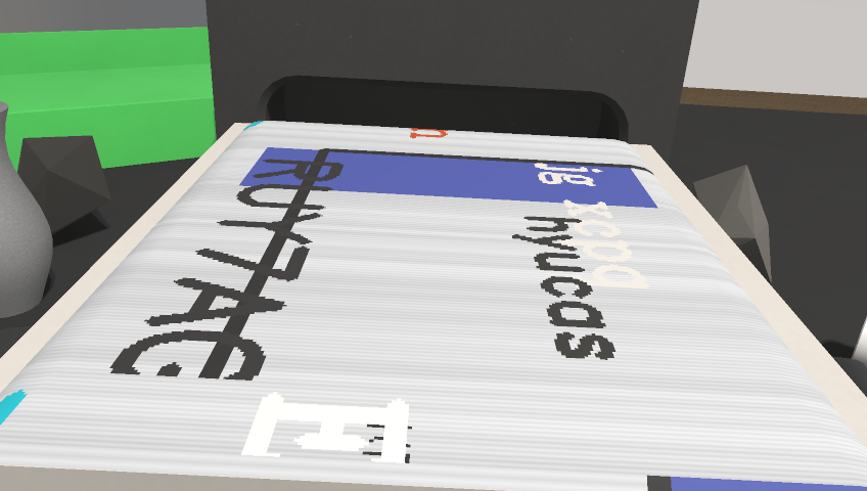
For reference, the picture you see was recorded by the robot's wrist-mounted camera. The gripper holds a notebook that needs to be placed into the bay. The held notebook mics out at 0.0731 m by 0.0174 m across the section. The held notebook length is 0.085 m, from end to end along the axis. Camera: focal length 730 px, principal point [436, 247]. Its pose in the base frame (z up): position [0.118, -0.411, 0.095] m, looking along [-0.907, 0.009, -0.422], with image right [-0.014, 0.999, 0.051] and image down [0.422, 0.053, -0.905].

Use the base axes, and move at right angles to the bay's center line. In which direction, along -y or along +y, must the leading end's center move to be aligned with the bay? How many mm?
+y, 0.6 mm
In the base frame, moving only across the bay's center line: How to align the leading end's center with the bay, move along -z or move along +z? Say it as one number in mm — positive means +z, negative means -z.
0.0
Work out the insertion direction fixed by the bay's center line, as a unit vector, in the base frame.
[-1.00, 0.00, 0.00]
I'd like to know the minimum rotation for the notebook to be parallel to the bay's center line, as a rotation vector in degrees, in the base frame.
[0, 0, 0]
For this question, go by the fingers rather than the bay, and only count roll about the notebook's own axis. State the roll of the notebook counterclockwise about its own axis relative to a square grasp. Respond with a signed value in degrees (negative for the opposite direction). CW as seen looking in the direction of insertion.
-1
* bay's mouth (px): [442, 135]
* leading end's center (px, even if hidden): [437, 175]
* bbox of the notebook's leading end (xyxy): [234, 125, 639, 223]
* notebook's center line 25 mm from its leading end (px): [435, 232]
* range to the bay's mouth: 15.5 cm
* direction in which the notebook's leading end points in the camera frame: [0.01, -0.42, 0.91]
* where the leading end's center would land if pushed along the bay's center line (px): [439, 135]
